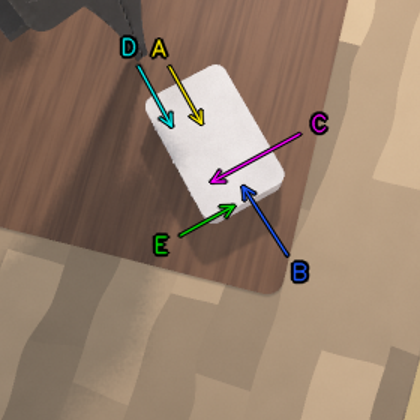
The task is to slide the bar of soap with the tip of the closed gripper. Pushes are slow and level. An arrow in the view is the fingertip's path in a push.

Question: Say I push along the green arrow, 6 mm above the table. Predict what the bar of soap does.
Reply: It slides, and turns counterclockwise by about 20° (seen from above).
